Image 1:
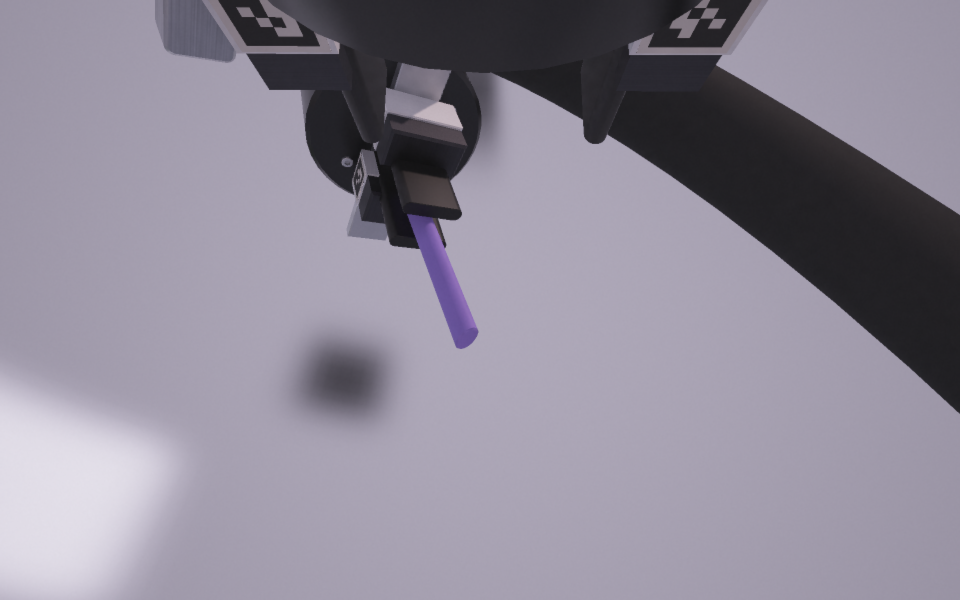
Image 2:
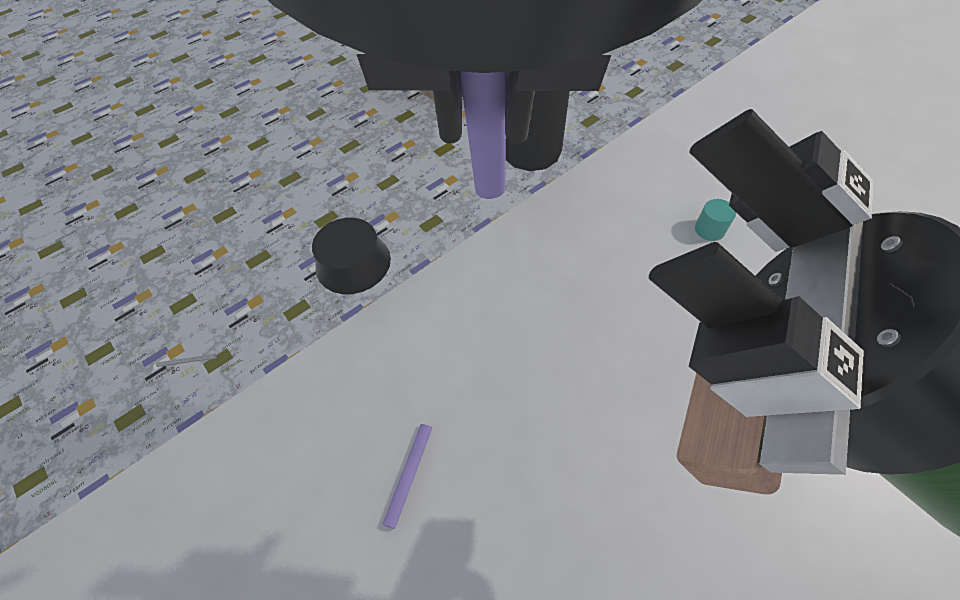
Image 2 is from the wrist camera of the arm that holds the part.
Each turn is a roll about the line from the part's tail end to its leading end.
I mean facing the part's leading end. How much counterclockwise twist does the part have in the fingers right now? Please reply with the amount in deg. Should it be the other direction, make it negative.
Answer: -4
